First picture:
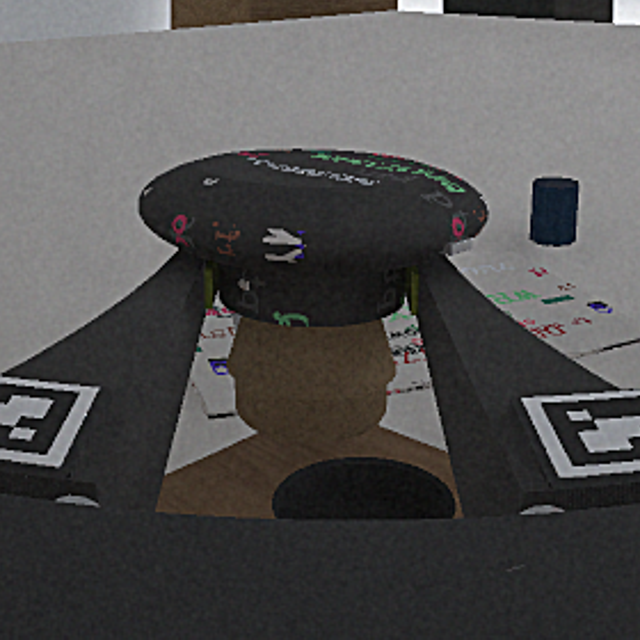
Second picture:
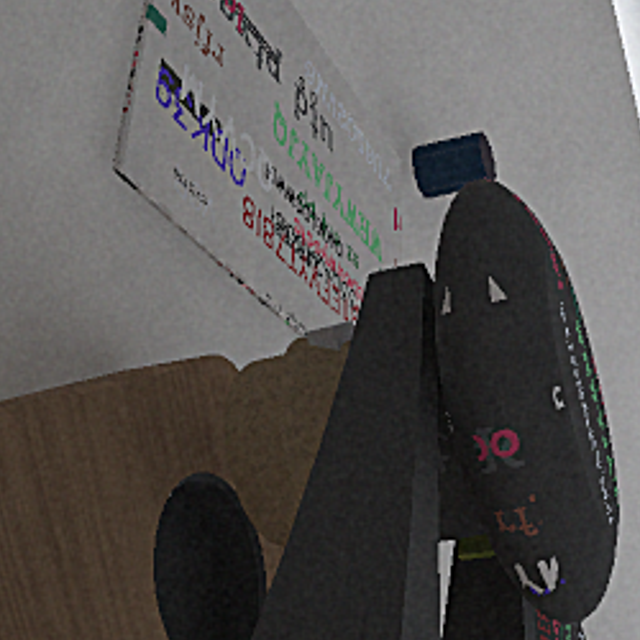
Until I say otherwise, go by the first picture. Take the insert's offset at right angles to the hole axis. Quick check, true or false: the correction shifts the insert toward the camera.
True

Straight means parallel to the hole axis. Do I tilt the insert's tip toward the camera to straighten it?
No.

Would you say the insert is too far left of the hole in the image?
Yes

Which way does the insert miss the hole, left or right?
left
